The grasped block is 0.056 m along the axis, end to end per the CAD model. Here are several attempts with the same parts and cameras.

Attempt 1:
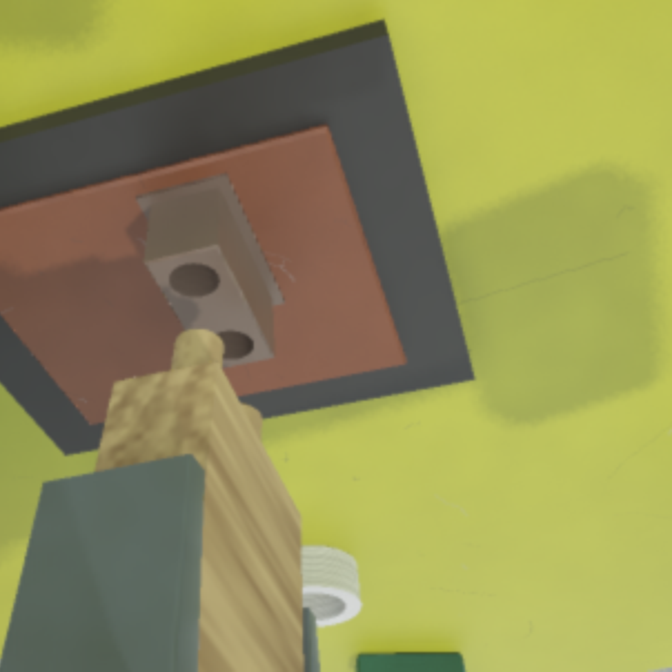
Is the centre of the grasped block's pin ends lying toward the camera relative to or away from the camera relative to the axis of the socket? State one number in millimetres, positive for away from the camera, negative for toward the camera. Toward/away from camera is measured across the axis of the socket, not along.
+2
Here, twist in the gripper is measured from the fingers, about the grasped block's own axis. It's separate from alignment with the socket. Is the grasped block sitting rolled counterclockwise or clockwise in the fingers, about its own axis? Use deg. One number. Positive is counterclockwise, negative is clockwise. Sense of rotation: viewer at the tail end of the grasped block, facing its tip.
0
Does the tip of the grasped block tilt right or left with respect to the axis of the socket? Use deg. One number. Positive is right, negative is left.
+3
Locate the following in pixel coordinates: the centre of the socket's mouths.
(213, 314)
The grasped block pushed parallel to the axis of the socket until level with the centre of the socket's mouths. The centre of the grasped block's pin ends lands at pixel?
(221, 321)
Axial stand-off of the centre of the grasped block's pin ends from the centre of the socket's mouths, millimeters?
12 mm

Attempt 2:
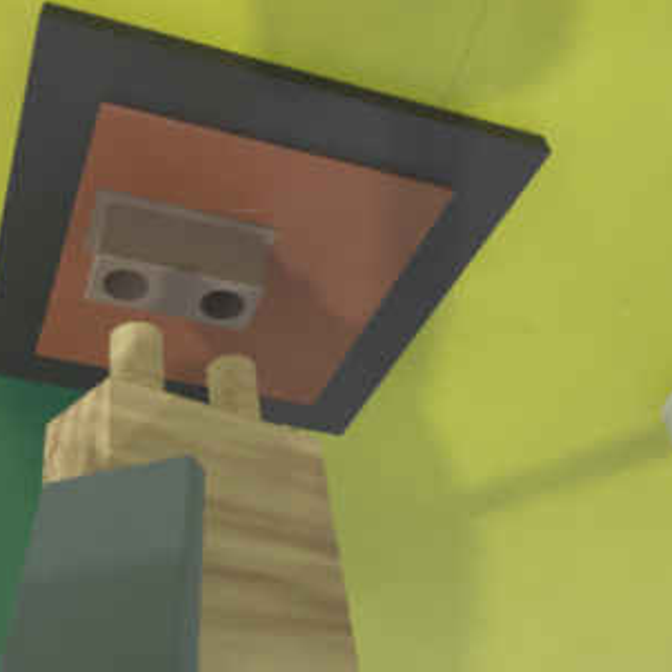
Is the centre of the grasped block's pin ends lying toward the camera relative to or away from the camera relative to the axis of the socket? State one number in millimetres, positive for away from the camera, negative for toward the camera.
-12
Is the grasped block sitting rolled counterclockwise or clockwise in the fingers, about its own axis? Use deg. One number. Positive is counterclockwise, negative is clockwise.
+30
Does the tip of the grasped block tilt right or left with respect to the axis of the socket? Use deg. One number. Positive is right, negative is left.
-6
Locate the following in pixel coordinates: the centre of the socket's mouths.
(174, 295)
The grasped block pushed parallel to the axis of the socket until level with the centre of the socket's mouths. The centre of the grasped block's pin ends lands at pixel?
(191, 253)
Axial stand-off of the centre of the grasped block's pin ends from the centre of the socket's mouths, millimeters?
21 mm

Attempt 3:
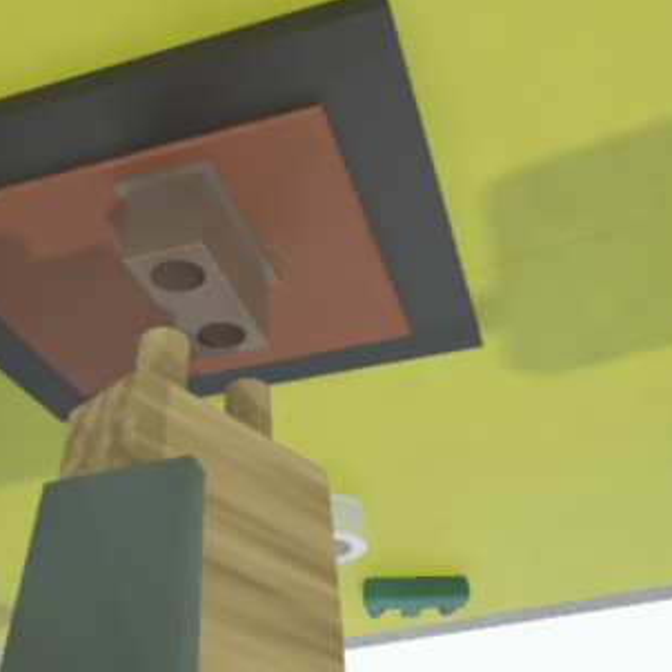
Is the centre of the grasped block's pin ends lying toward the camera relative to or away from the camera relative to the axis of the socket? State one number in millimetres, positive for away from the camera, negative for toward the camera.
+6
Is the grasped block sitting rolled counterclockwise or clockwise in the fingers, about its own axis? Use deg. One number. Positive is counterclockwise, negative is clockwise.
+24
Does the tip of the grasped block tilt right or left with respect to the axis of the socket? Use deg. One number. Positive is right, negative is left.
+1
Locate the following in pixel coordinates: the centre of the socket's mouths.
(200, 307)
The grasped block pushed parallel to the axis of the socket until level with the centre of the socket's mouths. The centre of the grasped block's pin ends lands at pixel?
(208, 328)
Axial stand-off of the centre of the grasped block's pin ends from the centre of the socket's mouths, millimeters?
7 mm

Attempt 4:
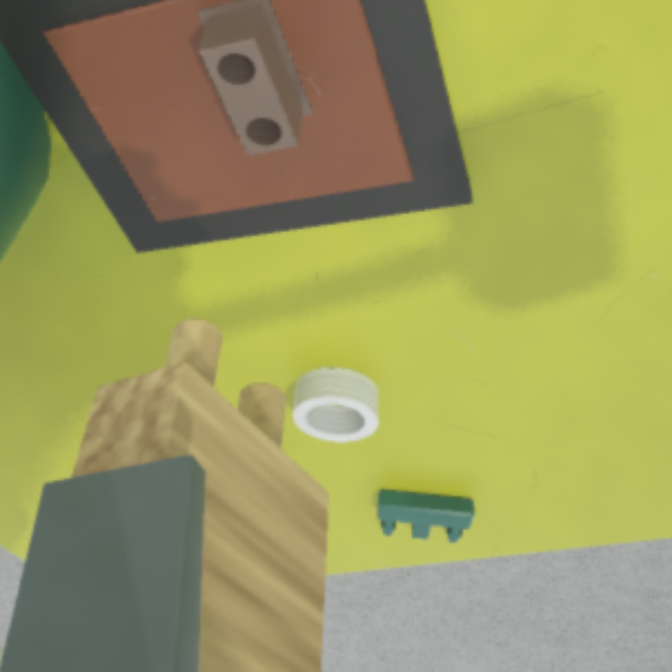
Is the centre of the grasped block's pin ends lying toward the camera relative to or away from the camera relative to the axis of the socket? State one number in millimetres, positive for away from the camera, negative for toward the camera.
-3
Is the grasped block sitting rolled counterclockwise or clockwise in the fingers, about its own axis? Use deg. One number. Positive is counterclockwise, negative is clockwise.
+14
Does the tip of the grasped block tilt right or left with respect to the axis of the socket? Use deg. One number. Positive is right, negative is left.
0
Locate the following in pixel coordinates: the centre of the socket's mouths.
(250, 101)
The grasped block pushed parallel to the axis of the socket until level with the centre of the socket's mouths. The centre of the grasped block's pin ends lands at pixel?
(273, 95)
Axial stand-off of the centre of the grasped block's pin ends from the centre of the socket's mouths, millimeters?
69 mm

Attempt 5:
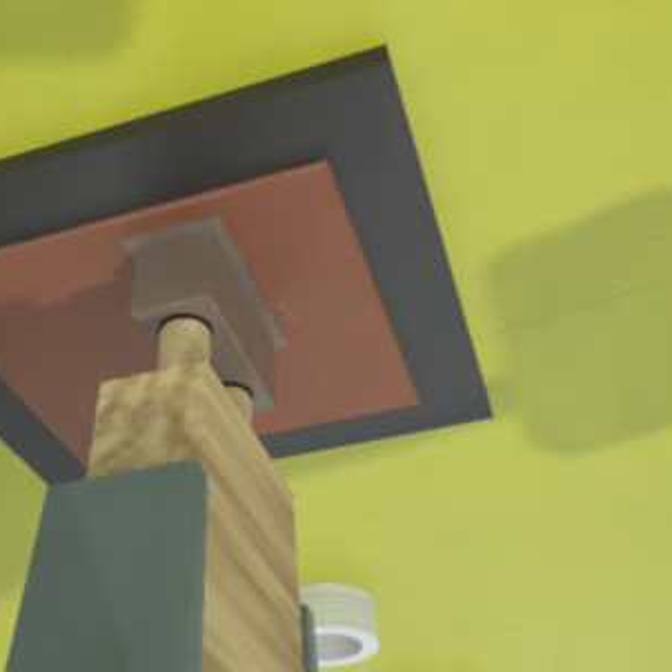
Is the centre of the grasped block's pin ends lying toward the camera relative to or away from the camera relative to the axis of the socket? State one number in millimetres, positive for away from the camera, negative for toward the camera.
0
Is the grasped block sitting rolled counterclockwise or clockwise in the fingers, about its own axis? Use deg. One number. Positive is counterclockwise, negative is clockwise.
0
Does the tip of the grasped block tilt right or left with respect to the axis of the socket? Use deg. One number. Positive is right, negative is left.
0
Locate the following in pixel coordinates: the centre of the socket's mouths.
(207, 364)
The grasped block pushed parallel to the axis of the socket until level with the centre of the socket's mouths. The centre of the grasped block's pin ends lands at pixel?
(207, 364)
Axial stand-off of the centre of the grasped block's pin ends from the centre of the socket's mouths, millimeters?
0 mm

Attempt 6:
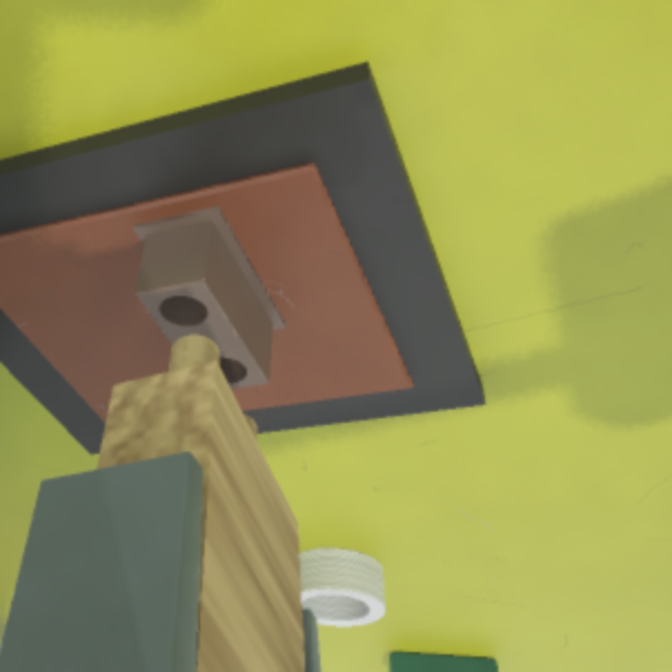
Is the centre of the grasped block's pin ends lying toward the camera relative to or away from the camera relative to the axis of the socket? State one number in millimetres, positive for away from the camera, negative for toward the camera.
-4
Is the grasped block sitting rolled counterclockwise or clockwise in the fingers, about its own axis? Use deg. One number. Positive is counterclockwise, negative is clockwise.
-1
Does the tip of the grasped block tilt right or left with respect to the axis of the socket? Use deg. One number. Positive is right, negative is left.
-3
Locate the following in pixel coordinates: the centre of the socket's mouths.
(204, 342)
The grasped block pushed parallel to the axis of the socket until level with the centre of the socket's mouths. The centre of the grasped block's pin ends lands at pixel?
(222, 330)
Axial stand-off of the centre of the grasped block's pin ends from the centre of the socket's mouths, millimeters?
12 mm

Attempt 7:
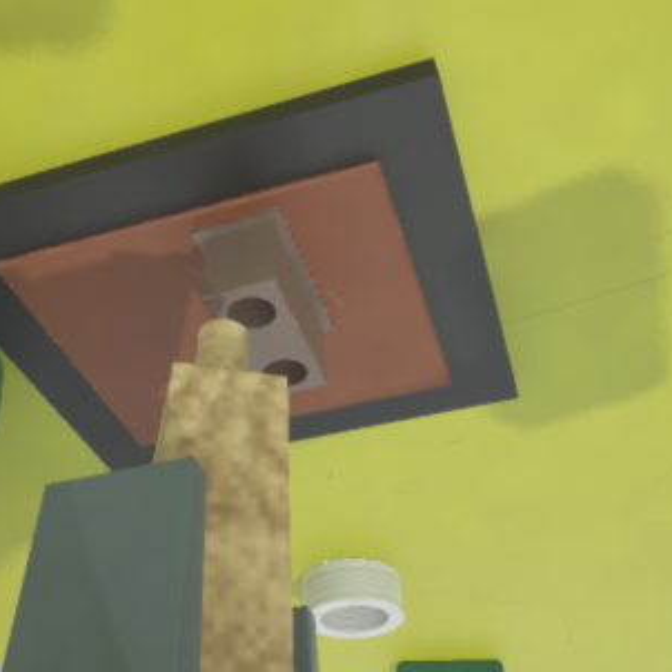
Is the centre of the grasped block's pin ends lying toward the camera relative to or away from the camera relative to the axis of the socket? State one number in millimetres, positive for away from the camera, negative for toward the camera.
-9
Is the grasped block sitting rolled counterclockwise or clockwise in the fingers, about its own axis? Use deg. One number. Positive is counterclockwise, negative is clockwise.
-30
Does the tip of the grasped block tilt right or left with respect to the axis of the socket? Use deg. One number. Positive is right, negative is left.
+2
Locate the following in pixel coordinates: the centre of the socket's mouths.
(268, 344)
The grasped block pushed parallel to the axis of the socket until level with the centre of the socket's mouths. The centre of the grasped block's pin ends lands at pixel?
(215, 313)
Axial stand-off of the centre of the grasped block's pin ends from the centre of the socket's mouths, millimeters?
11 mm

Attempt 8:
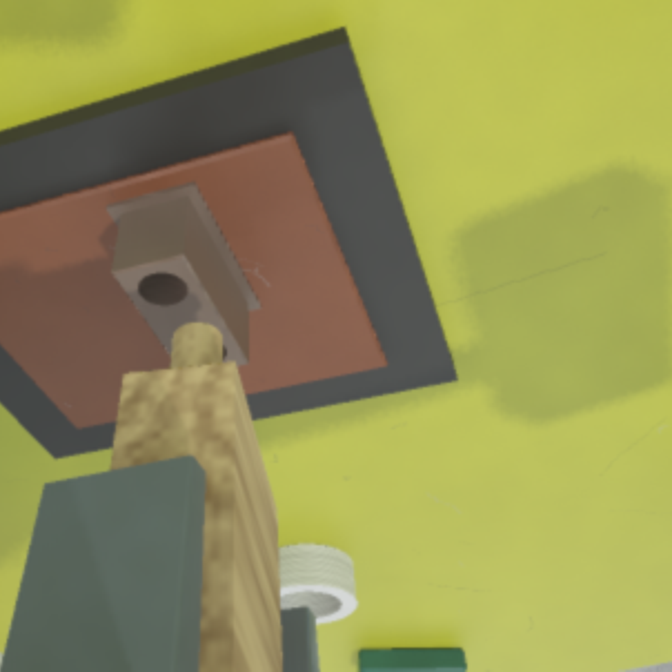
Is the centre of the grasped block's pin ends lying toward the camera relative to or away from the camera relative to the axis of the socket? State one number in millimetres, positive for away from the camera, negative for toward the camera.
-2
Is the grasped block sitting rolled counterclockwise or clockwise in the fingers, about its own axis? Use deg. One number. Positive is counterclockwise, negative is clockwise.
-10
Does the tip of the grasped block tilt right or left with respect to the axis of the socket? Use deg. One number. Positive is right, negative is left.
0
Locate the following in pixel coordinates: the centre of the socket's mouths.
(184, 322)
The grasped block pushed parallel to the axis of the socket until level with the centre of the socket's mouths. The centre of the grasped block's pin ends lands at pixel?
(211, 316)
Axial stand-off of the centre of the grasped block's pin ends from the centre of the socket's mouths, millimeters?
12 mm
